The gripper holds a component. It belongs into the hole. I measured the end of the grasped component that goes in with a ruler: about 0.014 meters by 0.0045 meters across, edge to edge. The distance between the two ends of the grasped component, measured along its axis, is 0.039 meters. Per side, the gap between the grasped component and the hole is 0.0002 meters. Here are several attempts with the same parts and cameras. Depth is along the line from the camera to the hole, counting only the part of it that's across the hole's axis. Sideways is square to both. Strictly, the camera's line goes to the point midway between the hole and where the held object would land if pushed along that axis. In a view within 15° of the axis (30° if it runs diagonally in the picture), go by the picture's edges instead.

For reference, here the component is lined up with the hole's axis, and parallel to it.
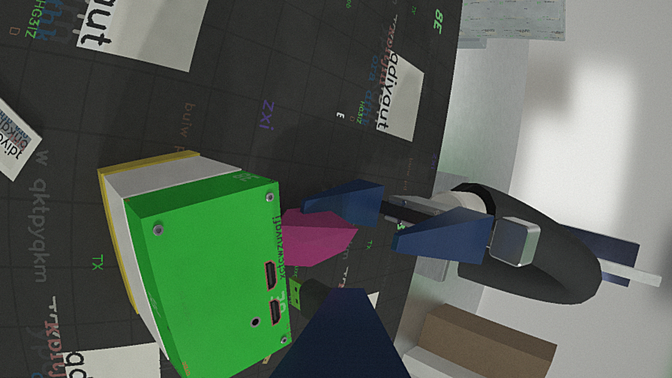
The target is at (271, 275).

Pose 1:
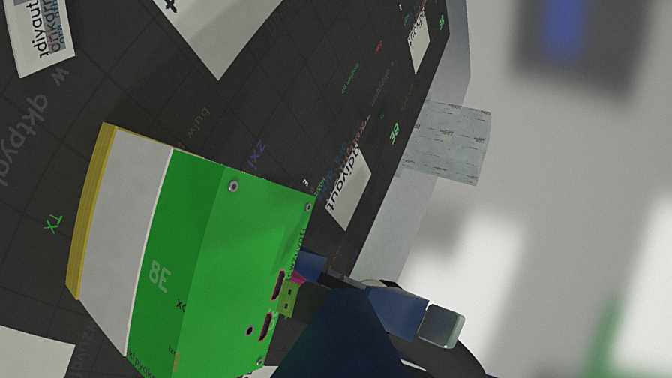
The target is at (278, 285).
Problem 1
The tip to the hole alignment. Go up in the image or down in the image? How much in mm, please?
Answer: 3.2 mm up
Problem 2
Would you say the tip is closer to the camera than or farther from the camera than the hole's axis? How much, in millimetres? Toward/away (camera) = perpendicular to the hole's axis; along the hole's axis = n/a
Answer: 9.8 mm closer
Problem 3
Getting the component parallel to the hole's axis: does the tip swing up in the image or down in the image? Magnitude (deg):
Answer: 4° up
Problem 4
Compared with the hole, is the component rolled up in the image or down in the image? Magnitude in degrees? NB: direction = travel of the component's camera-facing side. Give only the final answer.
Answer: 1° up
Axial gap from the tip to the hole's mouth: 9.5 mm

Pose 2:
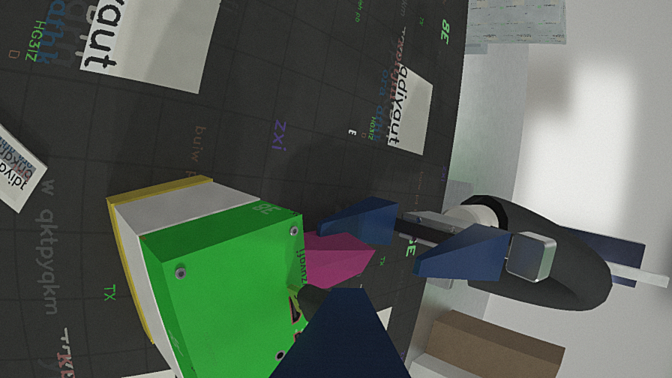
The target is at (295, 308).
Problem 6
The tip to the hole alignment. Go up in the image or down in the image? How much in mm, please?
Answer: 4.5 mm down
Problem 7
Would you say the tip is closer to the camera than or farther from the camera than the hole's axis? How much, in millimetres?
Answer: 6.2 mm closer
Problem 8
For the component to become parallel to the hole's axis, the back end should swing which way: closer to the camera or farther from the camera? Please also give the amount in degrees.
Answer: 4° farther
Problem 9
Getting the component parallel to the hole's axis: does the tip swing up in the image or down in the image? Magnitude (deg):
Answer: 3° up
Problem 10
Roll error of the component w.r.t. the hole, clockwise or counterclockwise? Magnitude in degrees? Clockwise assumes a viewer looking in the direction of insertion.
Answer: 13° counterclockwise
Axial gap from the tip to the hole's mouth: 1.5 mm

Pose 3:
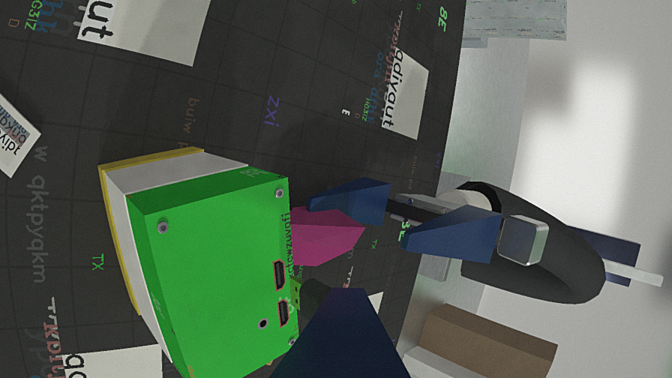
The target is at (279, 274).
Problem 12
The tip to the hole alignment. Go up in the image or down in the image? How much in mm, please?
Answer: 2.2 mm up
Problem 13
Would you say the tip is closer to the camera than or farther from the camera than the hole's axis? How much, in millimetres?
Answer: 2.3 mm farther
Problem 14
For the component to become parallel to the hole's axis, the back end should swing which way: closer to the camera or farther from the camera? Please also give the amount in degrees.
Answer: 0°
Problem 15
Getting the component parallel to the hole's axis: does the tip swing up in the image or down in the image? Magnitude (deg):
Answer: 0°
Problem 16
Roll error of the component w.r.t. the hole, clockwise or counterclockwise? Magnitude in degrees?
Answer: 2° clockwise
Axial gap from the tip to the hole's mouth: 9.7 mm

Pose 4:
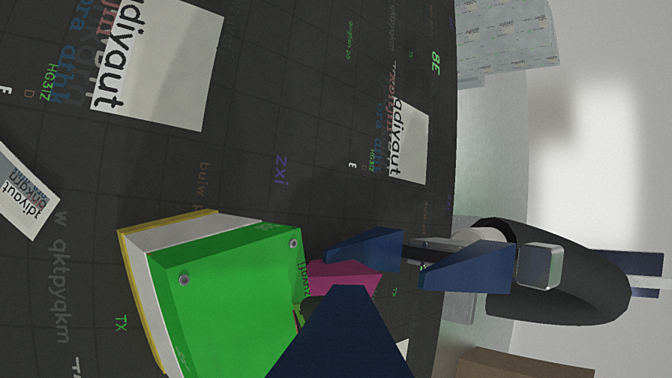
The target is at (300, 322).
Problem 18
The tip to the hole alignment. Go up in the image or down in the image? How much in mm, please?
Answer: 2.7 mm down
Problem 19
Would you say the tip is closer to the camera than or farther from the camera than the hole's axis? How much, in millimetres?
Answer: 3.5 mm closer
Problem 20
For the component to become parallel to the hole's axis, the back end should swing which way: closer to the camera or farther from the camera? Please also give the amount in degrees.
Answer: 13° farther
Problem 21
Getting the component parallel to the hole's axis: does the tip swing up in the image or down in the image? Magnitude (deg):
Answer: 11° up
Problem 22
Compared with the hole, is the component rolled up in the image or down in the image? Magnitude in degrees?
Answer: 3° down
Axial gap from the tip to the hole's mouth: 2.5 mm

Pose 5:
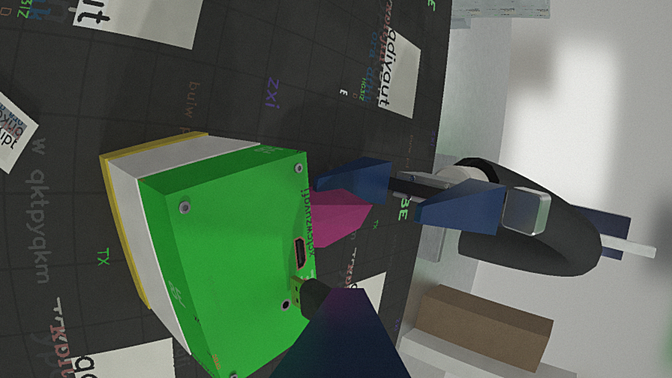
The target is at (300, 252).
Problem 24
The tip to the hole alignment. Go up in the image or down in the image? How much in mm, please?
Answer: 15.2 mm up
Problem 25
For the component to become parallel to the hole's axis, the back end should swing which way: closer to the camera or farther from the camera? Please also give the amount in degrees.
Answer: 2° farther
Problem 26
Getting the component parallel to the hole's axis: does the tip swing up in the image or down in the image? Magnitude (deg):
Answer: 3° down
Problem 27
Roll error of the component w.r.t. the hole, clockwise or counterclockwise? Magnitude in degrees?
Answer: 3° clockwise
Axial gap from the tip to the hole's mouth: 3.6 mm

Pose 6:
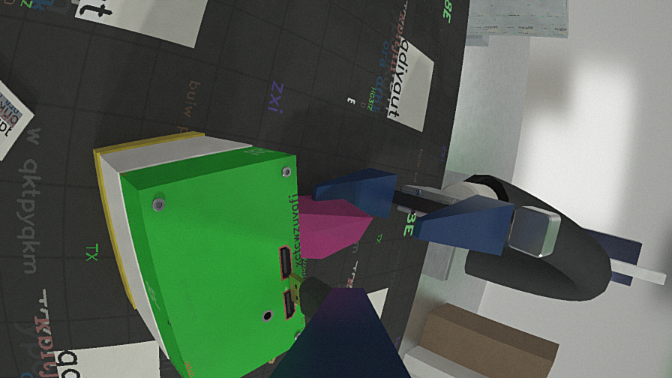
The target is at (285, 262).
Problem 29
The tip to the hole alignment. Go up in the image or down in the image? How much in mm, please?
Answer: 6.9 mm up
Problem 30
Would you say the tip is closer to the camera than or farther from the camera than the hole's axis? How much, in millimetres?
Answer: 10.3 mm farther
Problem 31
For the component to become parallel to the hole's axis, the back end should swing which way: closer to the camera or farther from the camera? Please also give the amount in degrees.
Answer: 2° closer
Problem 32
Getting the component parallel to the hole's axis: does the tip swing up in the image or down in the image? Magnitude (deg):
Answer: 3° down
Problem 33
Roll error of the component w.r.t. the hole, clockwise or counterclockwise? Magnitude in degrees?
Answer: 3° counterclockwise
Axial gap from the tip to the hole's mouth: 1.1 mm

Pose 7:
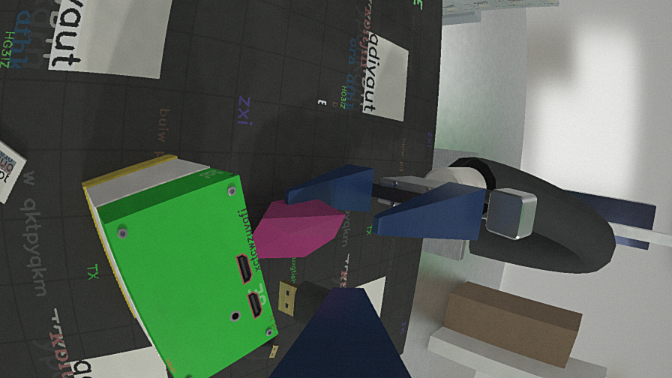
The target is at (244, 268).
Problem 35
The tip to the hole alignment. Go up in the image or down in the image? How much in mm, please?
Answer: 0.8 mm up
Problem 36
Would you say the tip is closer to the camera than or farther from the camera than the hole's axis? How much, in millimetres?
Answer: 1.9 mm farther
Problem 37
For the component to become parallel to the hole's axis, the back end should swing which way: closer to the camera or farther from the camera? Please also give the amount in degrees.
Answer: 17° closer
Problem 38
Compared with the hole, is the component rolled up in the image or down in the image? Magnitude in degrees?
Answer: 12° up
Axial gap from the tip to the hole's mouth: 27.6 mm
